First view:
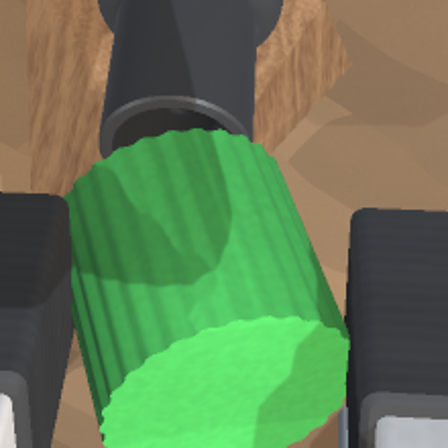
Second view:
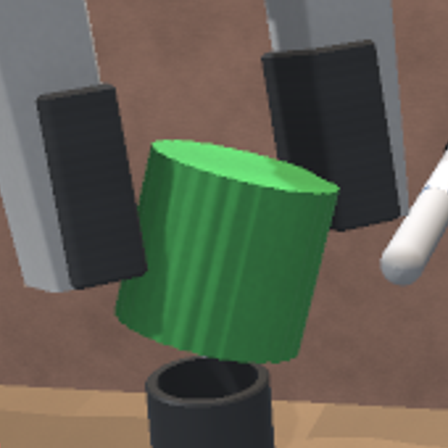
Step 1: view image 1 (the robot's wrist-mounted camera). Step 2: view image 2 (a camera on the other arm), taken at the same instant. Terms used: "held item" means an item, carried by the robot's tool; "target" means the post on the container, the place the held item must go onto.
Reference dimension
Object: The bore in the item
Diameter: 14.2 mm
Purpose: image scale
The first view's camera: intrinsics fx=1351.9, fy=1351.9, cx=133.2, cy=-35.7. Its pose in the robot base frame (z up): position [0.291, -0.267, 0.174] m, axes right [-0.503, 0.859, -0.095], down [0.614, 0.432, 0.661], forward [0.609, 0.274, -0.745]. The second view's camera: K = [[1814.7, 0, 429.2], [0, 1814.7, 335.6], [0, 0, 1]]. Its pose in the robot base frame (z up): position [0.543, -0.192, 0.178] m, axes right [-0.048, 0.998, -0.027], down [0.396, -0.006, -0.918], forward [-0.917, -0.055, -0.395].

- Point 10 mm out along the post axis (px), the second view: (200, 290)
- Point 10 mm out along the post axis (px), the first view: (165, 246)
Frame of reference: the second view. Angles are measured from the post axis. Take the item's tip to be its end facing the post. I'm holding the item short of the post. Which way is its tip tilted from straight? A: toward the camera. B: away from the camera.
A
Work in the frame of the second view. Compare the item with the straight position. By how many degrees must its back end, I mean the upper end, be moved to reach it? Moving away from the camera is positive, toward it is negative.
-8°
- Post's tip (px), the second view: (207, 378)
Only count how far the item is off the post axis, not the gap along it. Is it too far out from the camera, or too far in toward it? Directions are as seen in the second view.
Too far in toward the camera, 1 mm.
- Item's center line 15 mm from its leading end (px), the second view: (239, 193)
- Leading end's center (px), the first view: (169, 211)
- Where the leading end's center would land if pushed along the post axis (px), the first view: (174, 158)
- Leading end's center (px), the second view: (207, 331)
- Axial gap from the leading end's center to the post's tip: 6 mm
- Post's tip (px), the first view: (174, 150)
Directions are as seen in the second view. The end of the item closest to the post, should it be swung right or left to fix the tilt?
It should be swung right.
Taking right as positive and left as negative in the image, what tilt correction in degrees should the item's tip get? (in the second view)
17°
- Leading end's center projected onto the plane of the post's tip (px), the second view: (211, 381)
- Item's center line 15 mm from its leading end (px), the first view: (220, 366)
